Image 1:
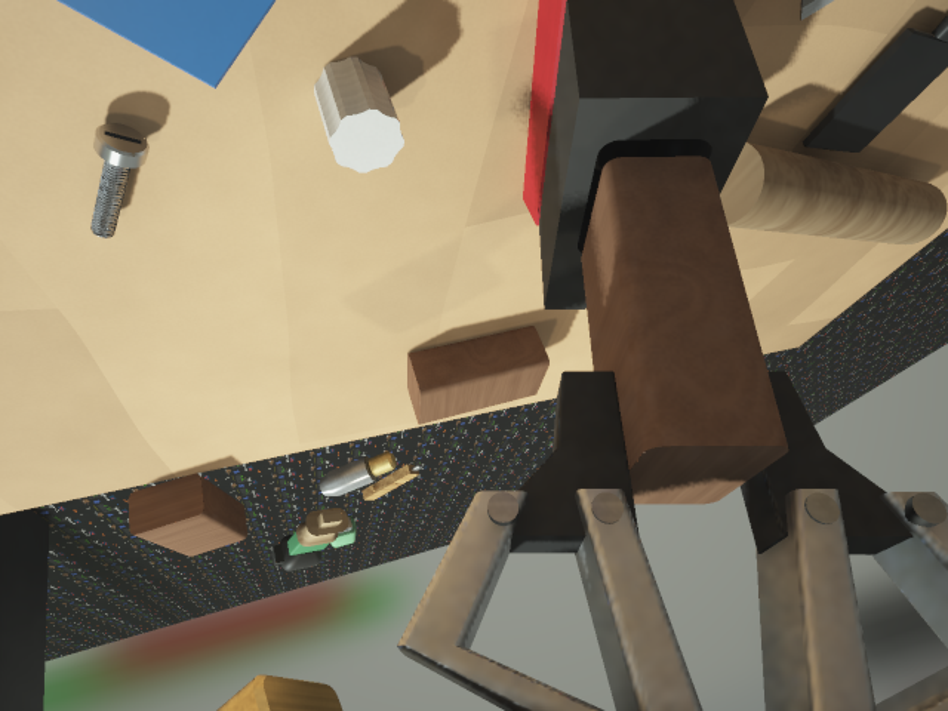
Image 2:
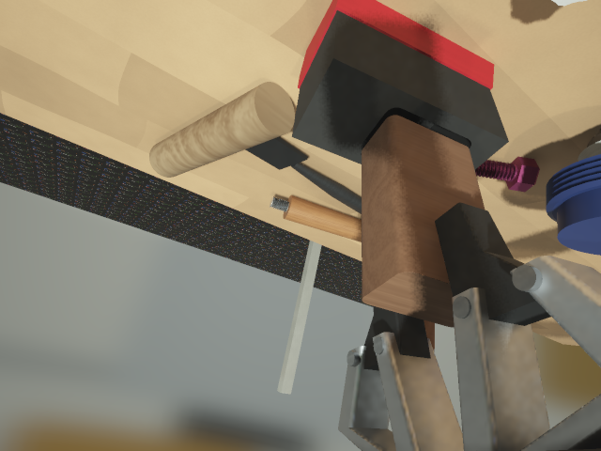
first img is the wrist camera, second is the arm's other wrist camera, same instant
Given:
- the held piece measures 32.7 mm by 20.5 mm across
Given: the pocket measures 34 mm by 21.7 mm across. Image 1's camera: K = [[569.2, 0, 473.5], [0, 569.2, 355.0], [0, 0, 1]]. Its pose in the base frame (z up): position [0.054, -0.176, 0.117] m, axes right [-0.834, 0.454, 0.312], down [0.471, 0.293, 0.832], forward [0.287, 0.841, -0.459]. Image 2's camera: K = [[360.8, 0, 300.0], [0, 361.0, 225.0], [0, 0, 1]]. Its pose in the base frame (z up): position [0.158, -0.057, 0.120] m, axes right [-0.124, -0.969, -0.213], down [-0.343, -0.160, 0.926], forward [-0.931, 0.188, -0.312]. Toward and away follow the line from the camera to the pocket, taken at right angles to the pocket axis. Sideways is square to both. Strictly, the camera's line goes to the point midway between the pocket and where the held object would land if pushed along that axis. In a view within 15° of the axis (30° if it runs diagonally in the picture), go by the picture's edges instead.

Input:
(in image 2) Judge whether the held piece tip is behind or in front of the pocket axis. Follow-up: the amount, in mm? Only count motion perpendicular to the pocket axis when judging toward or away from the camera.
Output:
In front, 0.3 mm
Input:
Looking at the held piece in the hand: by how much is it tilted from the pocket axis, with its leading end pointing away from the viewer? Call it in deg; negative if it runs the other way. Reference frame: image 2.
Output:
0
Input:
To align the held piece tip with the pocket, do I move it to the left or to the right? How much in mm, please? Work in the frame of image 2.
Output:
Right, 0.5 mm
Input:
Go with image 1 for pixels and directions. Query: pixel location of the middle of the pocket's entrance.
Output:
[637, 204]
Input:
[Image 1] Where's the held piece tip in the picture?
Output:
[639, 217]
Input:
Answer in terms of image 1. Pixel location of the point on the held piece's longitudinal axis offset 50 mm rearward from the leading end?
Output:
[679, 443]
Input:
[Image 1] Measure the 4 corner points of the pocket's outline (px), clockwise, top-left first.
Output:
[600, 140], [717, 139], [666, 254], [575, 255]
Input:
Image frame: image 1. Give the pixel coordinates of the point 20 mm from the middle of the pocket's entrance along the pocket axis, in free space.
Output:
[651, 281]
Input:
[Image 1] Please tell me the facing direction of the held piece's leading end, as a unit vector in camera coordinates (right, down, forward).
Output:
[0.00, -0.88, 0.48]
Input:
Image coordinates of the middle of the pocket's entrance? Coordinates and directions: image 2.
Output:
[415, 146]
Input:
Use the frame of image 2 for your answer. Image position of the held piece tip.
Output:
[414, 152]
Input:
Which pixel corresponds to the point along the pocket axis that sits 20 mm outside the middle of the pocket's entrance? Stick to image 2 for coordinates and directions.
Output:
[420, 188]
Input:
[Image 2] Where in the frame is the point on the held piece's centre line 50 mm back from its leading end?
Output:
[430, 281]
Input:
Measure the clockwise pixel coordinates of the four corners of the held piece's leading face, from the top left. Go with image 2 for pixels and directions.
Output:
[391, 112], [473, 149], [432, 185], [357, 155]
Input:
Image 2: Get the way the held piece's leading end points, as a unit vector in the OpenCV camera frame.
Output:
[0.10, -0.81, 0.58]
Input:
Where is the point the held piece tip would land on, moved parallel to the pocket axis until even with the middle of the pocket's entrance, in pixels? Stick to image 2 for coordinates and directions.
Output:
[413, 146]
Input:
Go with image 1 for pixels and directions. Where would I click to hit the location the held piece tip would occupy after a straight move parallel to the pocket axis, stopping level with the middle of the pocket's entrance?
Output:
[637, 206]
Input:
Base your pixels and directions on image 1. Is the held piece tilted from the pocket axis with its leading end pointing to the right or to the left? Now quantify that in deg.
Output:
0°
